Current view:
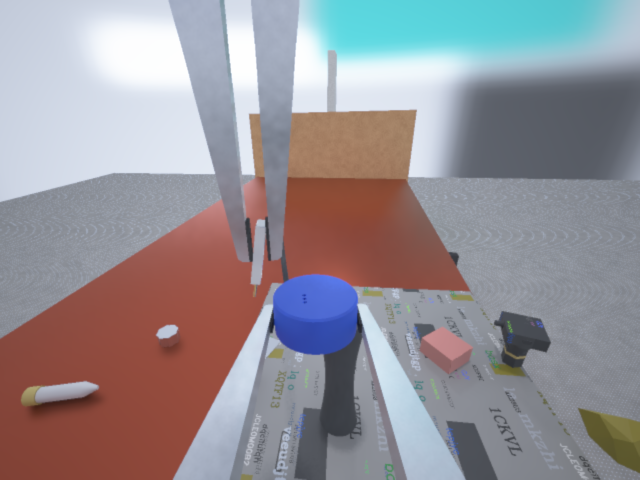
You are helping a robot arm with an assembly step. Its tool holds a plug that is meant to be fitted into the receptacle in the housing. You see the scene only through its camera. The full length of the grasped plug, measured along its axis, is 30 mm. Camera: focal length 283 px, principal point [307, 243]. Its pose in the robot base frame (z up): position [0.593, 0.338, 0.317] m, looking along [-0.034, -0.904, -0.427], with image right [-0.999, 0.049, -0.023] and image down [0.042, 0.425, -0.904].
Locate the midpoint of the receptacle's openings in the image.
[304, 298]

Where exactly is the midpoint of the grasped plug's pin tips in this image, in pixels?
[255, 293]

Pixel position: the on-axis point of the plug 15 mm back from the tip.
[258, 259]

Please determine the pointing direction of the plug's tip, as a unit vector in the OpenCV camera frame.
[-0.14, 0.93, 0.35]

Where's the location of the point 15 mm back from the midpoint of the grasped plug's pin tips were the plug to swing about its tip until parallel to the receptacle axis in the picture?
[251, 259]

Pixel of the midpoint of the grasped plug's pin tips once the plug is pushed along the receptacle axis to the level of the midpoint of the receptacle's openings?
[256, 300]

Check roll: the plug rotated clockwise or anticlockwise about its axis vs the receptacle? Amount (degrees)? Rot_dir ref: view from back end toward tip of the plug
Unclear from this view: probably between 10° clockwise and 18° anticlockwise. A closer look or another angle would help.

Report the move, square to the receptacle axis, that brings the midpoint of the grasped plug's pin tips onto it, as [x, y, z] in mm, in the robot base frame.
[-19.8, -0.2, -0.1]

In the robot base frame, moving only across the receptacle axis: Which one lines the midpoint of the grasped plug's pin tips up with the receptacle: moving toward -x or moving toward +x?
-x

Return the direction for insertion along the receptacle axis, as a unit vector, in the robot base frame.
[0.00, 0.05, -1.00]

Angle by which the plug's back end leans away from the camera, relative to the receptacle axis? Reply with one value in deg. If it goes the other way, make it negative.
0

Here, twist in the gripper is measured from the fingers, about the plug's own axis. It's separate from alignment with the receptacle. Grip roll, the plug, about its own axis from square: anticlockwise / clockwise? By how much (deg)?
Can't tell exactly from this view: probably between 16° clockwise and 13° anticlockwise. I'd look again from closer, or from another side.

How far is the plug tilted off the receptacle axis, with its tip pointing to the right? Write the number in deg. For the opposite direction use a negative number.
-10

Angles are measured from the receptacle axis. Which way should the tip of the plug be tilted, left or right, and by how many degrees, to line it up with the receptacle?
Right, 10 degrees
